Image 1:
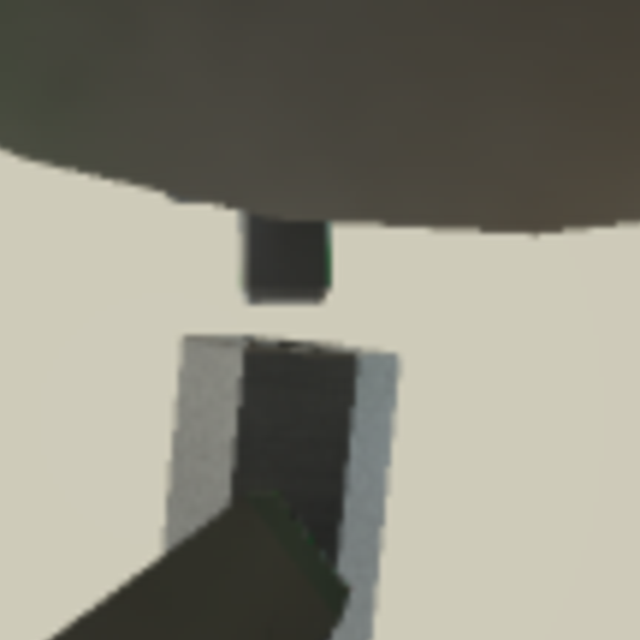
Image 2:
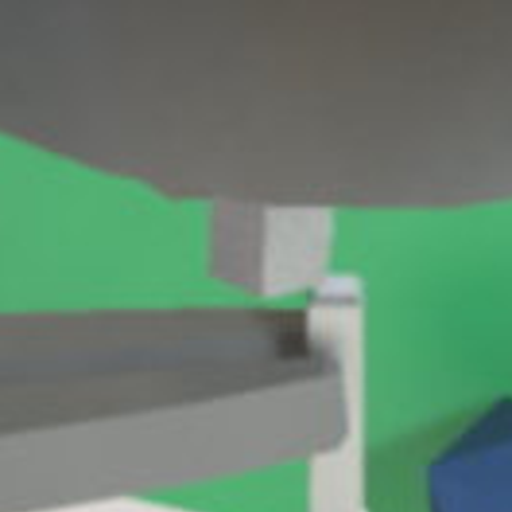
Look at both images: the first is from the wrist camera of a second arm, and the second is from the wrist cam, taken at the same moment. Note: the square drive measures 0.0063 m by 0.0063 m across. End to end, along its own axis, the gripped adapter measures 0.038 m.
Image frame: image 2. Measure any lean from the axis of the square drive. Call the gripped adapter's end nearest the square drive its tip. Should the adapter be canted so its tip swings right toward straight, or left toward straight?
Right

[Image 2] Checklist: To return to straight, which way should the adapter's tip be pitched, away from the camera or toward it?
The tip should be pitched 7° toward the camera.

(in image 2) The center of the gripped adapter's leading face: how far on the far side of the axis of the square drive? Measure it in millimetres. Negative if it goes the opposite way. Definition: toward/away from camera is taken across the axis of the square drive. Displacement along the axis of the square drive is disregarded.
0.4

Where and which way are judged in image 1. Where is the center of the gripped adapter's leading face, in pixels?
(292, 344)

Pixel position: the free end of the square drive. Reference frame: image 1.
(285, 304)

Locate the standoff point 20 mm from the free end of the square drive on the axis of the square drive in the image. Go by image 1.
(292, 586)

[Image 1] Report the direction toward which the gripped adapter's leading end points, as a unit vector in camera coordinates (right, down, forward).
[0.09, -0.99, -0.09]

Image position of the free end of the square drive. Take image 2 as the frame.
(334, 285)

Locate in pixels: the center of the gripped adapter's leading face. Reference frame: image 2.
(269, 262)

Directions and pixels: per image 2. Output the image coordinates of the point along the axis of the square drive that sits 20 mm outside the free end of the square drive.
(331, 117)

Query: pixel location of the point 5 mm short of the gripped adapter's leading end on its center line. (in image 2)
(271, 225)

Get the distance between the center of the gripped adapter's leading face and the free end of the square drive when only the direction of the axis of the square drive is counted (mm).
3.0

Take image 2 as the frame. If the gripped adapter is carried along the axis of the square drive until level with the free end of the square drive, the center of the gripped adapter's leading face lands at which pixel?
(270, 286)

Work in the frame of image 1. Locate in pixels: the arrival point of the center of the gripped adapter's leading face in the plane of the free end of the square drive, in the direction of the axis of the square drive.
(291, 299)
